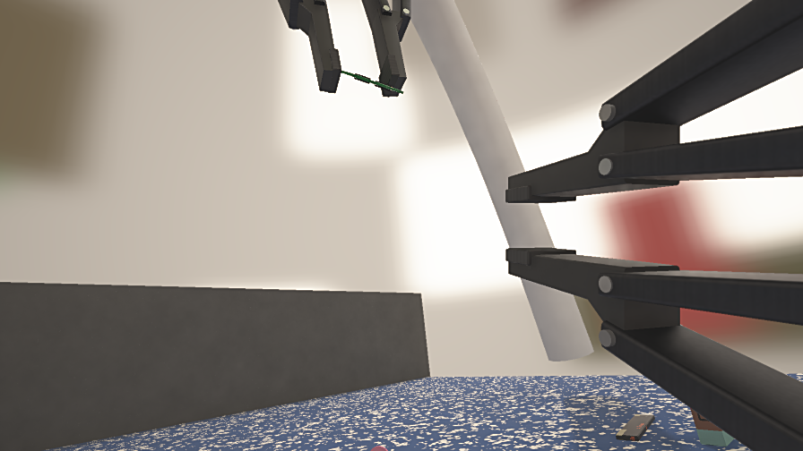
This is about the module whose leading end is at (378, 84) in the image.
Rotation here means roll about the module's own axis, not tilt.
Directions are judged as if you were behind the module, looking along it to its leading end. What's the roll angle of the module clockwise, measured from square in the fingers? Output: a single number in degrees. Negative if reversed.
-13
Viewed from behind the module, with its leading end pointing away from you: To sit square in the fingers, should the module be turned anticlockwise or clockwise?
Clockwise
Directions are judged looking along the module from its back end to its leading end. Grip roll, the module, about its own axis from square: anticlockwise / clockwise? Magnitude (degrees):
13° anticlockwise
